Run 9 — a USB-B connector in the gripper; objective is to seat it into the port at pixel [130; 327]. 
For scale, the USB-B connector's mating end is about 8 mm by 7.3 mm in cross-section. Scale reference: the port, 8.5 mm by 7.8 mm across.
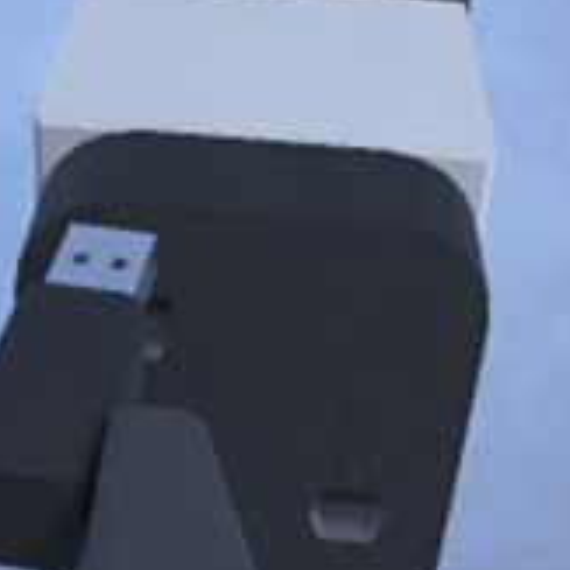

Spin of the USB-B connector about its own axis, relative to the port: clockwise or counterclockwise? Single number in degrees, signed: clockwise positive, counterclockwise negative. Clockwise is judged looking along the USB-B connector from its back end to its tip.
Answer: 0
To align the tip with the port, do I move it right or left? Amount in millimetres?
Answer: Right, 2.9 mm
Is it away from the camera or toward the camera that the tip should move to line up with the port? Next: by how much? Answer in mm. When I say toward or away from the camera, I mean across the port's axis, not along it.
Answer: Away, 12.1 mm
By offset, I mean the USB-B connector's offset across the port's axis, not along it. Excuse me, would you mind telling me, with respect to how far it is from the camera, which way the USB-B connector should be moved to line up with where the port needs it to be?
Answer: Farther from the camera
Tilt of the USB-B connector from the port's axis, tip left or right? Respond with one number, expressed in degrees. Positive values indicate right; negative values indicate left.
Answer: 5
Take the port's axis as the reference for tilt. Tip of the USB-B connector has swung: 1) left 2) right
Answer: 2
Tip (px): (113, 260)
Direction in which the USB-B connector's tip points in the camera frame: [0.09, -0.54, 0.84]
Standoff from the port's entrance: 6.4 mm
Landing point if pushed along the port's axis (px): (121, 224)
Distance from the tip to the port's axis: 12.5 mm
